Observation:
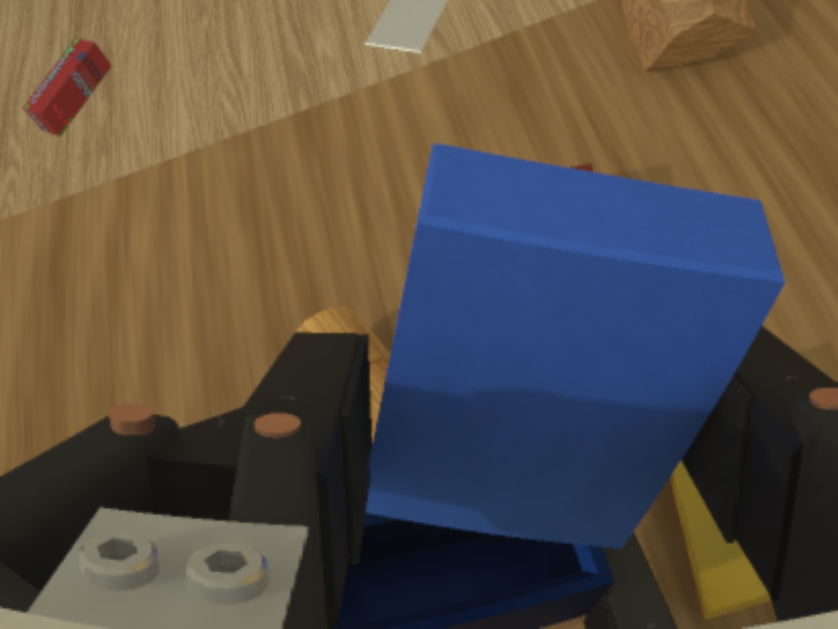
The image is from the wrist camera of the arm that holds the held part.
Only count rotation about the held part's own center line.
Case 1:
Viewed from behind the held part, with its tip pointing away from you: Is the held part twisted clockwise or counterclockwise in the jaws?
clockwise

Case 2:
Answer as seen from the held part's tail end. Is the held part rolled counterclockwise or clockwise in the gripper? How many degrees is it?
6 degrees clockwise
